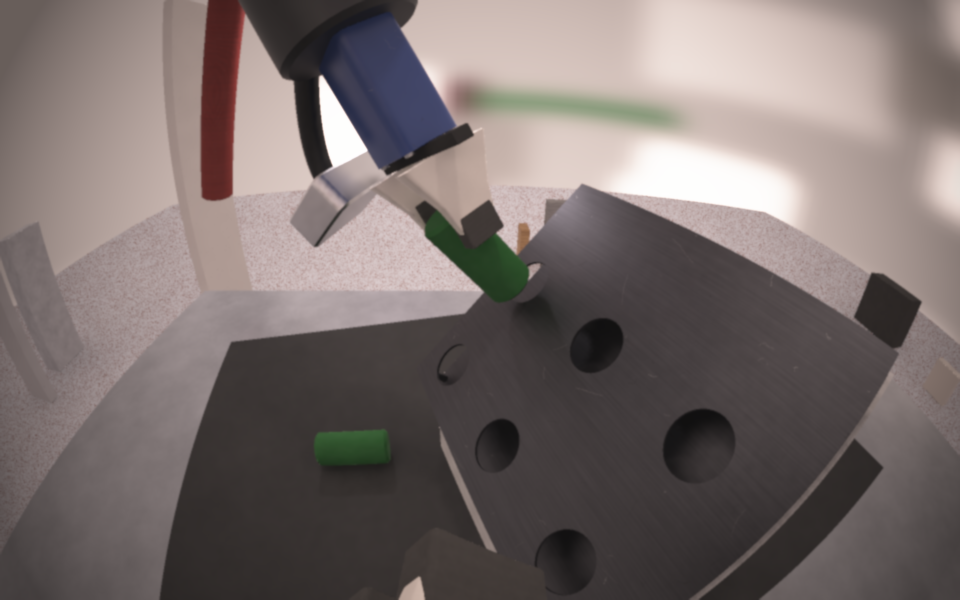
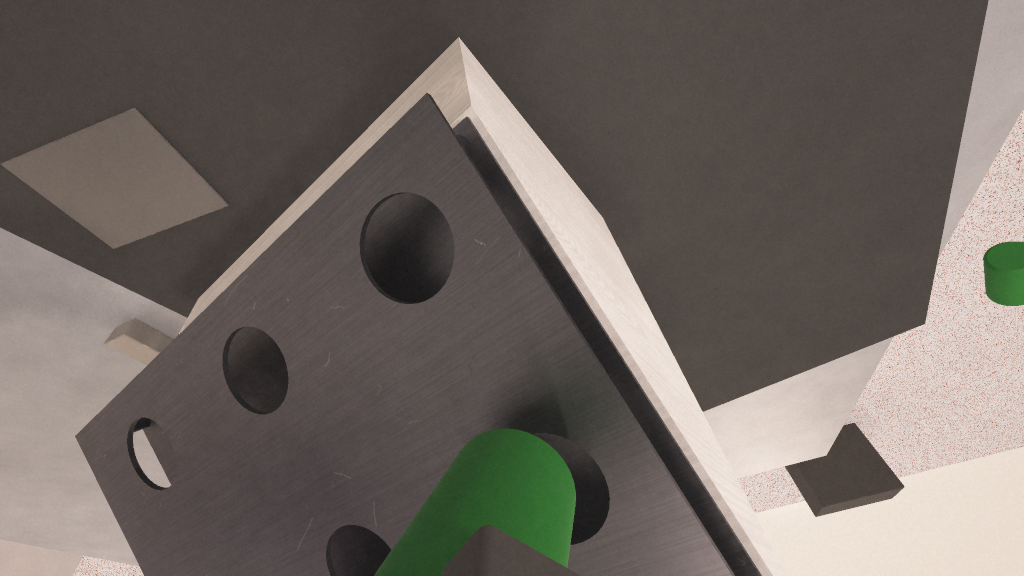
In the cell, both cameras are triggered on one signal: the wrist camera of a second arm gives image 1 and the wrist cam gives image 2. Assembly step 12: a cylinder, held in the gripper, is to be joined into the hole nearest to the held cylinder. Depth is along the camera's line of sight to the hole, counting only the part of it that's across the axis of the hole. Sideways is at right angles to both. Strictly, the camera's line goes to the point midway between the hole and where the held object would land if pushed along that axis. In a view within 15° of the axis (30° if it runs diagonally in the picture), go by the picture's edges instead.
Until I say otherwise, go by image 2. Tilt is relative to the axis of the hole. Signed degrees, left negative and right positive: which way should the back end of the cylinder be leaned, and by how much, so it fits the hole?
-6°

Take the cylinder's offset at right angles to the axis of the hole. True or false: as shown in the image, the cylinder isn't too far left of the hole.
False

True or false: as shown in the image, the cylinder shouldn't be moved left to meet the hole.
True

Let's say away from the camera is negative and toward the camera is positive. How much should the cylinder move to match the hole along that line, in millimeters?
-2.3 mm
